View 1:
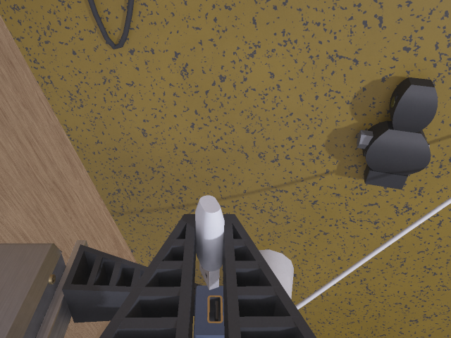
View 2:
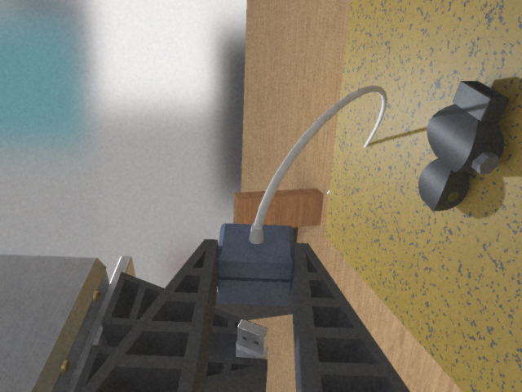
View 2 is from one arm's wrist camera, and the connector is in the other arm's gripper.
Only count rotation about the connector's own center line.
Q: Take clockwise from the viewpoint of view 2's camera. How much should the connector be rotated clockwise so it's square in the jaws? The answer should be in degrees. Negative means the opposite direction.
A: -21
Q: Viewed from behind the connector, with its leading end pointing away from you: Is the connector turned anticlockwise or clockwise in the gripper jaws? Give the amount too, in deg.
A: anticlockwise, 21°
